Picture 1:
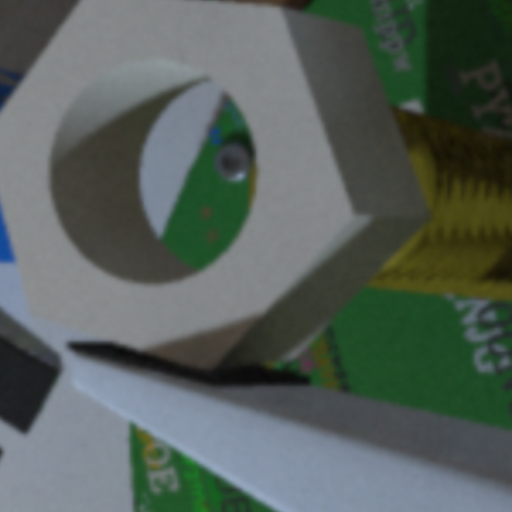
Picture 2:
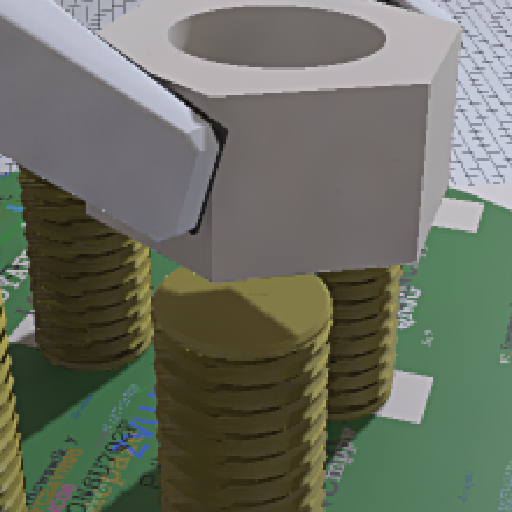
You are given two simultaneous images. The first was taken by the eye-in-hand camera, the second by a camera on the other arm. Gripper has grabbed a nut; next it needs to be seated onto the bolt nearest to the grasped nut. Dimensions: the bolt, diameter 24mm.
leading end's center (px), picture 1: [234, 176]
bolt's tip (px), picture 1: [334, 187]
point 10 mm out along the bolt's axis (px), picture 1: [295, 179]
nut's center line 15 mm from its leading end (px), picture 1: [171, 173]
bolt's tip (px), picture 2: [241, 296]
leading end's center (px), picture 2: [273, 200]
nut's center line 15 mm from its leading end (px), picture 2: [275, 80]
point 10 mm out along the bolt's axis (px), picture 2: [242, 229]
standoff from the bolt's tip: 15.7 mm
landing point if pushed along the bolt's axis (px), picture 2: [272, 308]
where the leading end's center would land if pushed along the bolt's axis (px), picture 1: [297, 189]

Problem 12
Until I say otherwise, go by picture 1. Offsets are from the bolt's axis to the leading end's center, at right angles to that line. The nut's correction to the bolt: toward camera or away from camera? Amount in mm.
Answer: Toward camera, 4.5 mm.

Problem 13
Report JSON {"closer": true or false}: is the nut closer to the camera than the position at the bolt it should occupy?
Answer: {"closer": false}

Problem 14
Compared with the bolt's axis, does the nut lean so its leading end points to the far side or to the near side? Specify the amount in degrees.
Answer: 3 deg to the far side

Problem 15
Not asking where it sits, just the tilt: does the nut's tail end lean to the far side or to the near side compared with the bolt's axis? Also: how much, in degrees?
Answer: 3 deg to the near side

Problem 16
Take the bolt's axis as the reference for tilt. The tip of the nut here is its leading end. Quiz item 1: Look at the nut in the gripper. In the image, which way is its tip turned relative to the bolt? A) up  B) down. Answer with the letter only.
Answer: A

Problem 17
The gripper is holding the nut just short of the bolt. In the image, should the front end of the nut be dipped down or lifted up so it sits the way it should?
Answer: down

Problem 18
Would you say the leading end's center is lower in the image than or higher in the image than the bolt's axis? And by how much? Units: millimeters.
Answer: 1.1 mm lower

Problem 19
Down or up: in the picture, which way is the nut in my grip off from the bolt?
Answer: down

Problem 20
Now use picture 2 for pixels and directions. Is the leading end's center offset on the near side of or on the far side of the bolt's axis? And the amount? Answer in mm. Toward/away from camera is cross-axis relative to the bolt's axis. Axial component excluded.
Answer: 2.5 mm to the near side
